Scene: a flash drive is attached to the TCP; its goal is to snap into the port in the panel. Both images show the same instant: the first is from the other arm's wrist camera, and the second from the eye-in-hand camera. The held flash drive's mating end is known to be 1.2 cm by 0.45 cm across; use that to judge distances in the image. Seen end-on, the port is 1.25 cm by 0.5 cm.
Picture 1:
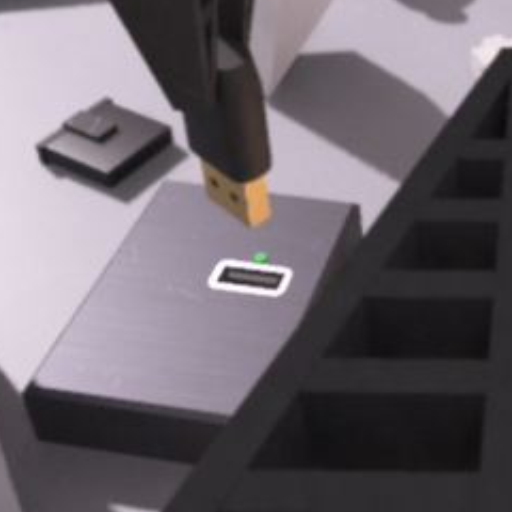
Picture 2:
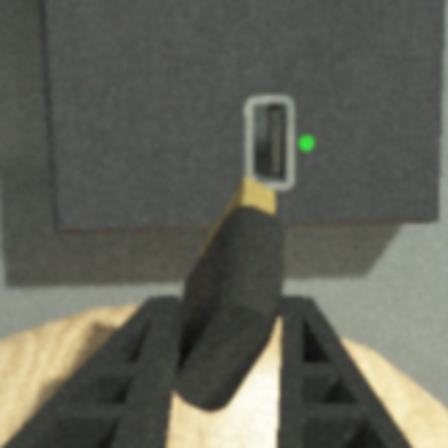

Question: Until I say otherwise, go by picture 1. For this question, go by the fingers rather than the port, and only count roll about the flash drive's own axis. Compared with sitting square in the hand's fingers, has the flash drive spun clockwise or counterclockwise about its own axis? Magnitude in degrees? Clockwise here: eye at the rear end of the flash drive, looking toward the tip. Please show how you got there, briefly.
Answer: Across its tip, its midline runs from (228, 213) to (248, 199)
Square in the fingers, that would run from (233, 215) to (243, 197)
So it's rolled about 30° clockwise
=> 30° clockwise

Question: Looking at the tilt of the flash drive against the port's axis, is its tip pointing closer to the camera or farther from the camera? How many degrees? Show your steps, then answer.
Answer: If it were straight, the flash drive would be seen about 50° from end-on
It's seen about 45° from end-on
Its rear end leans 50 - 45 = 5° closer to the camera, so its tip points farther from the camera
=> 5° farther

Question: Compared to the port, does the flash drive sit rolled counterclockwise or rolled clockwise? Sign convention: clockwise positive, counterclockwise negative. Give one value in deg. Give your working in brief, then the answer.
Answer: Across its tip, its midline runs from (228, 213) to (248, 199)
Matched to the port, that would run from (233, 215) to (243, 197)
So it's rolled about 30° clockwise
=> 30

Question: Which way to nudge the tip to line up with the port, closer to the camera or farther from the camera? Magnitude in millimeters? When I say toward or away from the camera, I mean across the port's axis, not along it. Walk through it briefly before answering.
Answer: Picture 1: tip at (238, 206), port at (250, 277)
Picture 2: tip at (238, 220), port at (270, 143)
Let g be the gap along the axis, d the offset away from picture 1's camera, and s the offset to the right in picture 1
s ≈ 0.0 mm
In picture 1 it looks 12.6 mm out along the axis: 0.73 g + 0.69 d = 12.6
In picture 2 it looks -5.7 mm across the axis (right is positive): 0.94 d + 0.33 s = -5.7
Solving: g = 23.0 mm, d = -6.1 mm
=> 6.1 mm farther
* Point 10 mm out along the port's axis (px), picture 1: (244, 238)
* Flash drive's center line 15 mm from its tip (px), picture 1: (228, 143)
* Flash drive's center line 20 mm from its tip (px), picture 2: (230, 291)
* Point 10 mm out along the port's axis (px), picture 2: (273, 166)
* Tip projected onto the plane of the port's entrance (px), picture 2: (233, 161)
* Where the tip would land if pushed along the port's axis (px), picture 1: (254, 299)

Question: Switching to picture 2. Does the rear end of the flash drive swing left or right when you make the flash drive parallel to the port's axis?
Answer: Right

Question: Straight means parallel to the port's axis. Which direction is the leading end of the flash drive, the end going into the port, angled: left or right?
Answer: right
